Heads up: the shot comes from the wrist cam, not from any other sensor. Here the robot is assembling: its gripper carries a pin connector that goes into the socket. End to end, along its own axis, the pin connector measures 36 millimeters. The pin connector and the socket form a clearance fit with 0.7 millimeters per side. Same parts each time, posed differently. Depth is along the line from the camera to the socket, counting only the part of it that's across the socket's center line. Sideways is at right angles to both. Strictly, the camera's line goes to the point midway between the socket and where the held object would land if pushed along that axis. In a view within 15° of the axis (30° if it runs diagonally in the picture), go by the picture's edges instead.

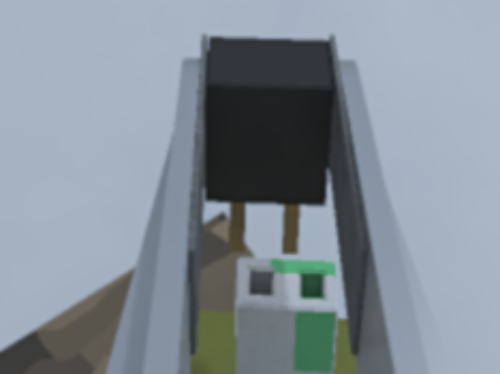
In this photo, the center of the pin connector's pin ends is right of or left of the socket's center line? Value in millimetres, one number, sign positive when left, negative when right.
3.7
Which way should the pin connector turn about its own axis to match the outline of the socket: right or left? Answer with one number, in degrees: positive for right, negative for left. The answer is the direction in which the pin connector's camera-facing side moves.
-1
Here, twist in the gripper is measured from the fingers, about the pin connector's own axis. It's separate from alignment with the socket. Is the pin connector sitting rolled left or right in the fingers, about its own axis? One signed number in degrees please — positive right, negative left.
-2

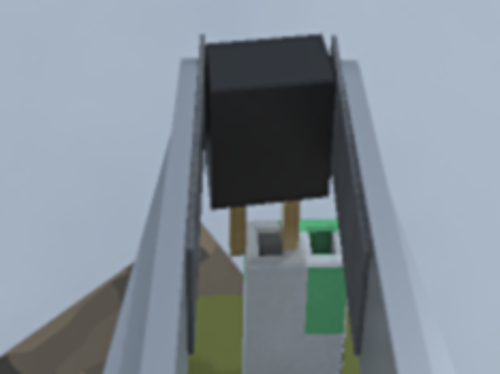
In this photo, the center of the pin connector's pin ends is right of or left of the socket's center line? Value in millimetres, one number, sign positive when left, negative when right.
5.0
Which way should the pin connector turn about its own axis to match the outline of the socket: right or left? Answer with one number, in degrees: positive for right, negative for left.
-6
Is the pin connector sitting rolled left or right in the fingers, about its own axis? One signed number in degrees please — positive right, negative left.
7

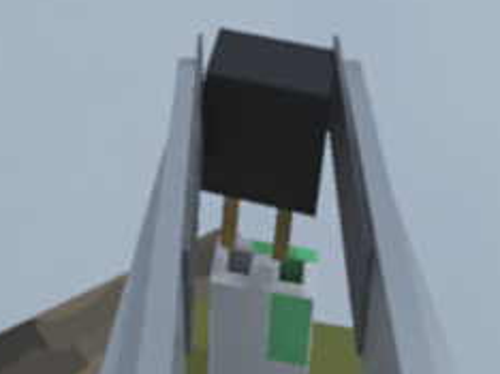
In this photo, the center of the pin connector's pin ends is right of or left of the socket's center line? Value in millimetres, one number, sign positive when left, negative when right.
1.7
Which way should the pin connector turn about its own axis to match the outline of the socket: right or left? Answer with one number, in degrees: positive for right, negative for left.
3
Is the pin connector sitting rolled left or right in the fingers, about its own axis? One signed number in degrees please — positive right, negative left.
-12

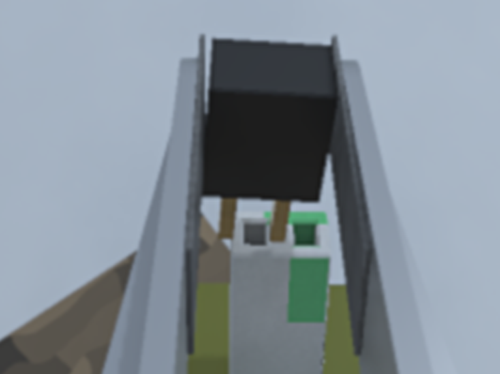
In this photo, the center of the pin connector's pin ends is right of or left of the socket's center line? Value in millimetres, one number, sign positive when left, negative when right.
4.5
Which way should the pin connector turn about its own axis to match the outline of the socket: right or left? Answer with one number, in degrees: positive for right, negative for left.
0
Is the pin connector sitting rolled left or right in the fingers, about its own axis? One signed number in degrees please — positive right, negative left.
0

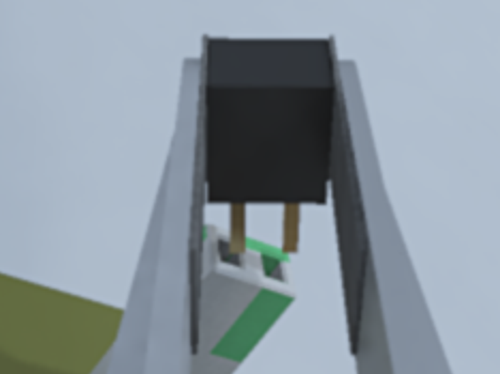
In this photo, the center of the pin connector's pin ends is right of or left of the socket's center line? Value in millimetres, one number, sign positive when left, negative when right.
-0.1
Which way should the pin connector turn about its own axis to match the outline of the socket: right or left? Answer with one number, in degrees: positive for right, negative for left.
8
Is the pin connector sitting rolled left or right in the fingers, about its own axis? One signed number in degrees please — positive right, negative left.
0

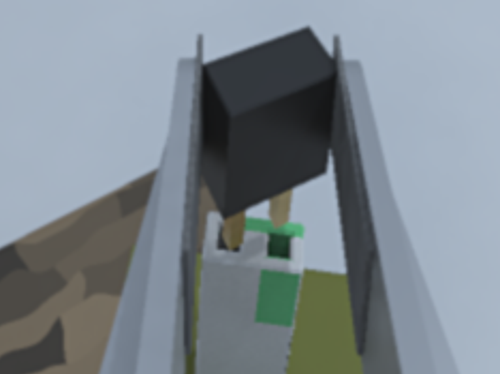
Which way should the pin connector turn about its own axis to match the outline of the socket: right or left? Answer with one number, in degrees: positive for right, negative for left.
-32
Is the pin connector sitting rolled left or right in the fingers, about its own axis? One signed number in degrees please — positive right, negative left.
26
